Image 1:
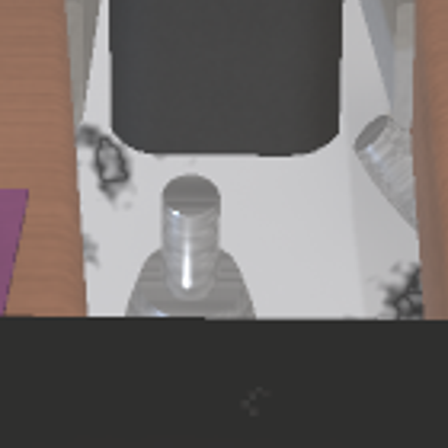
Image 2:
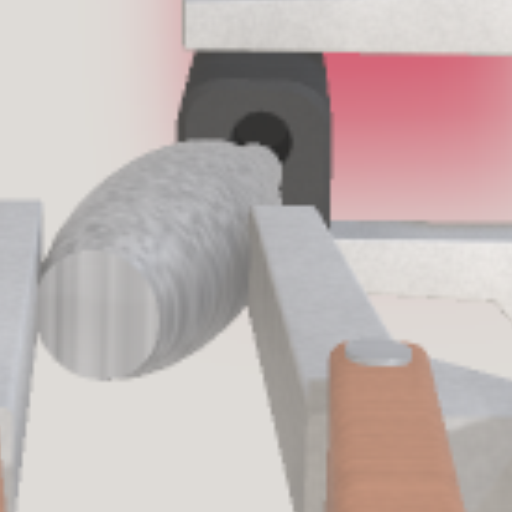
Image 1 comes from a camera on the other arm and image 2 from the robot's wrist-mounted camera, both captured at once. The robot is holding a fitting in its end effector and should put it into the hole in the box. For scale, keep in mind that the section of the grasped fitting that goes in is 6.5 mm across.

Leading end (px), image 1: (190, 194)
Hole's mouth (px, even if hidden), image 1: (179, 118)
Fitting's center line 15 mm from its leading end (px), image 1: (190, 292)
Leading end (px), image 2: (255, 171)
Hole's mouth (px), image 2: (260, 142)
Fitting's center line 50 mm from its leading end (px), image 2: (123, 290)
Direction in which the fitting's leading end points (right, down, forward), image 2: [0.31, -0.12, 0.94]
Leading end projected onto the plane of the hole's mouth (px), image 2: (256, 153)
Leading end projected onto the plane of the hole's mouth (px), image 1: (191, 116)

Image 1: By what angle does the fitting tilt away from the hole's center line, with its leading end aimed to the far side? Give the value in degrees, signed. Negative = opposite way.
-13

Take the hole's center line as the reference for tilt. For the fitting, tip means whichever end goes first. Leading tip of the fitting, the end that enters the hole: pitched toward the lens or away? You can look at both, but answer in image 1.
Toward the lens

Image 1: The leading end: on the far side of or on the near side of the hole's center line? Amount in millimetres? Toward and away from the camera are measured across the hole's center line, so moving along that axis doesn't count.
0 mm

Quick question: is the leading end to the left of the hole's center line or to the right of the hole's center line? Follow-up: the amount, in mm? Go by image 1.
Right, 1 mm

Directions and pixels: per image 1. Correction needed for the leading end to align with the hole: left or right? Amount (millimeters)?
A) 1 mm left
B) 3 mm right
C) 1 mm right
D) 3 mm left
A
